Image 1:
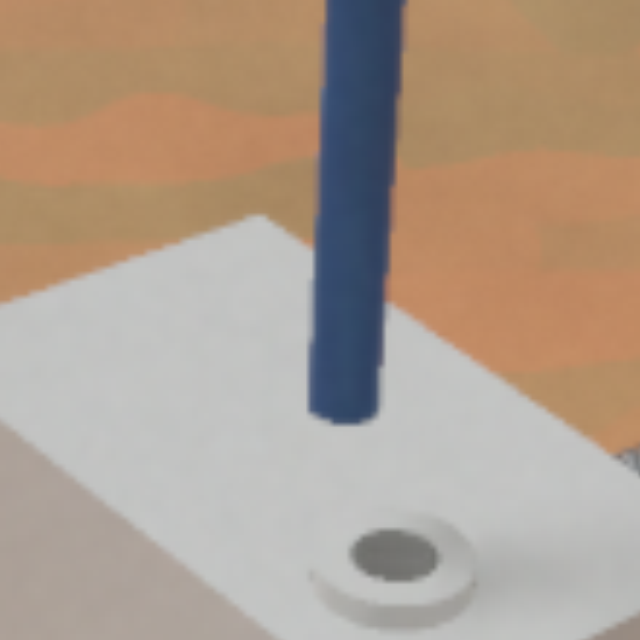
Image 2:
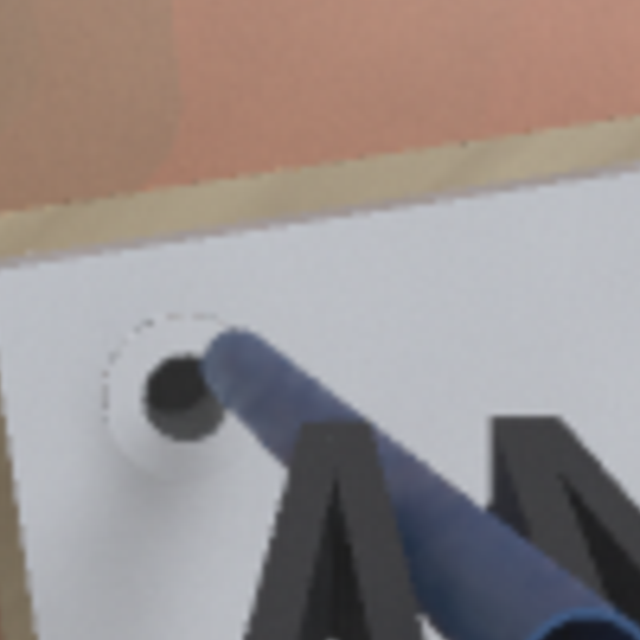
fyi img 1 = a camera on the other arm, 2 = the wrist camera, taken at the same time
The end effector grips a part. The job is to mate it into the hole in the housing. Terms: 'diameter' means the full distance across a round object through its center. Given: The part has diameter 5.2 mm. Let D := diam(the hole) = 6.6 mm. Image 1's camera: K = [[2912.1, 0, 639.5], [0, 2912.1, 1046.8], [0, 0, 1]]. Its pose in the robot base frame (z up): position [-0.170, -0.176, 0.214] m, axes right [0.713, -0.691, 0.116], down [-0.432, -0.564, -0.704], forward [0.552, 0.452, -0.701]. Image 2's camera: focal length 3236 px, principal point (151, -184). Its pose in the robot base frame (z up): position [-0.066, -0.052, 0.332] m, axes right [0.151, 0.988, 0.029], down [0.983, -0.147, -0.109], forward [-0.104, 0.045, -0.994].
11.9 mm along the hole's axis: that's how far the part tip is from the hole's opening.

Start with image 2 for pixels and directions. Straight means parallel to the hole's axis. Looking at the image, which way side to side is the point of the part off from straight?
Left

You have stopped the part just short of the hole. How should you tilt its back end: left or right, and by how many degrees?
Left, 3°

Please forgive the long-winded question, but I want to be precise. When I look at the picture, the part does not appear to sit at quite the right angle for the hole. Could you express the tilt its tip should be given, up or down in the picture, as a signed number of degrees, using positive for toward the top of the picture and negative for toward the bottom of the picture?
-2°

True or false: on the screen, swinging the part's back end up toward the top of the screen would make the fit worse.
False

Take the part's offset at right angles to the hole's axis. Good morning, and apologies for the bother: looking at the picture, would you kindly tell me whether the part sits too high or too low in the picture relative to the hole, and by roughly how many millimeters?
Too high, by 3.1 mm

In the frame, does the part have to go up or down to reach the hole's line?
It has to go down in the frame.

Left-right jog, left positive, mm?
3.2 mm

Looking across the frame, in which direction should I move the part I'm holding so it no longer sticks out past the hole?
To the left.
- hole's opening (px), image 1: (394, 555)
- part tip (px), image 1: (343, 406)
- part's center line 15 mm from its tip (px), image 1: (354, 212)
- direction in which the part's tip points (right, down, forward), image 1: [-0.12, 0.74, 0.66]
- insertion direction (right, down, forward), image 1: [-0.12, 0.70, 0.70]
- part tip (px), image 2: (237, 365)
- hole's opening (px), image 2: (186, 398)
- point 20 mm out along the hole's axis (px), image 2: (197, 418)
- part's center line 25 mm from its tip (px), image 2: (276, 400)
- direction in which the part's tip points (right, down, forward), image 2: [-0.07, 0.08, 0.99]
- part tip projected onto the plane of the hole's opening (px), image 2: (229, 355)
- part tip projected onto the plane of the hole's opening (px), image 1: (336, 543)

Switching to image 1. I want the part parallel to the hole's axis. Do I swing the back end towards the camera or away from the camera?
towards
